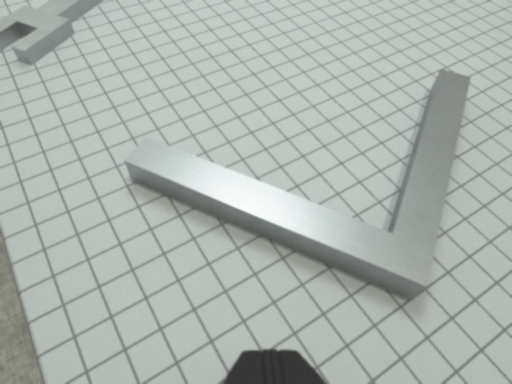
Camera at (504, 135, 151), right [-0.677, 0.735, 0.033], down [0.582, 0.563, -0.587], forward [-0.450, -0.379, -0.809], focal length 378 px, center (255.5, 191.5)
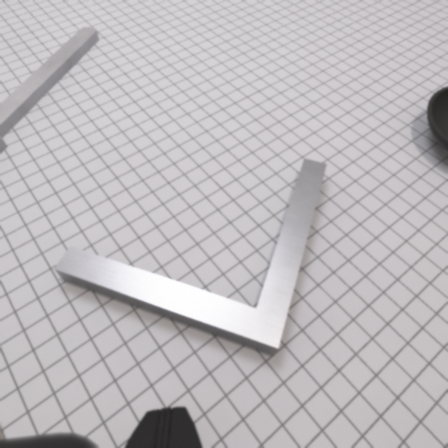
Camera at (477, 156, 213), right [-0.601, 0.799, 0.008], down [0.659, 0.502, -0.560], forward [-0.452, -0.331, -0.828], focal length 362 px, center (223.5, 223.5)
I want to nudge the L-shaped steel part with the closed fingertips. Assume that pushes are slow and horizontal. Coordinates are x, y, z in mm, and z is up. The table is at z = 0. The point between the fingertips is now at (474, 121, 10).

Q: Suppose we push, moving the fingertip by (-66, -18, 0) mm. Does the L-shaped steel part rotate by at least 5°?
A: No.
